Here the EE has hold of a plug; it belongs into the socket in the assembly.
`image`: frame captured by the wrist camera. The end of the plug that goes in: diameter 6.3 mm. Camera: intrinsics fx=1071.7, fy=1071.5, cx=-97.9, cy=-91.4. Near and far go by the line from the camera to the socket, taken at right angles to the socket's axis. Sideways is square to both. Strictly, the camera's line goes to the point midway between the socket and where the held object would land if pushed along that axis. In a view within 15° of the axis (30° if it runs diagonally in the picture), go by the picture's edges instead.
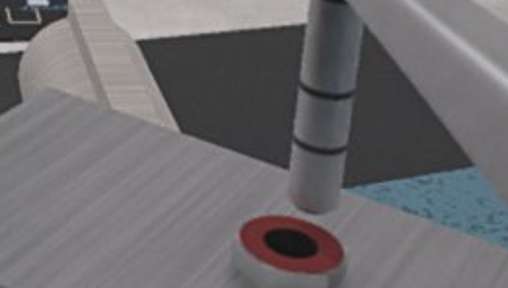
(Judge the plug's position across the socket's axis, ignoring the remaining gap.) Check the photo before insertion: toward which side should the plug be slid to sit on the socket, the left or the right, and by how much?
The left, 1.9 mm
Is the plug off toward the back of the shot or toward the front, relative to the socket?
Toward the back
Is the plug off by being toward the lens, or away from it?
Away from the lens, 3.8 mm.
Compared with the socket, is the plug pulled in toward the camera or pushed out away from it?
Pushed out
